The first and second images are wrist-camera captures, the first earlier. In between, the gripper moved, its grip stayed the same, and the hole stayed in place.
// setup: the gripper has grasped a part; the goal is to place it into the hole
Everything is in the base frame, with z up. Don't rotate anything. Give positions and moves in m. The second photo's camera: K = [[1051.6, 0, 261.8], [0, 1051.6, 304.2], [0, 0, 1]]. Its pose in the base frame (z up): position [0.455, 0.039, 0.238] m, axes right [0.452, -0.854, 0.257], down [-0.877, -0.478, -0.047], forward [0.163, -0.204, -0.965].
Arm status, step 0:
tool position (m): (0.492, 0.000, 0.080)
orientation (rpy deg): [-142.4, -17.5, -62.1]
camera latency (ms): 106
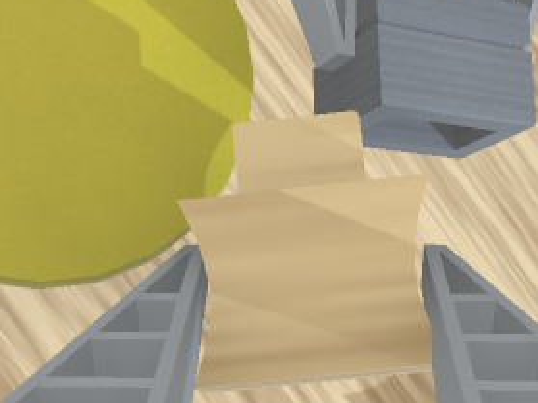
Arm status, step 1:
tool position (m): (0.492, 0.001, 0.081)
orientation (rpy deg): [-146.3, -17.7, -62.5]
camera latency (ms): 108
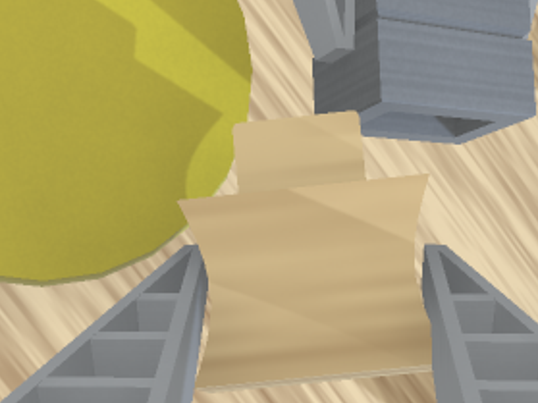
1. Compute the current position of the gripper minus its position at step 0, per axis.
(0.000, 0.001, 0.001)
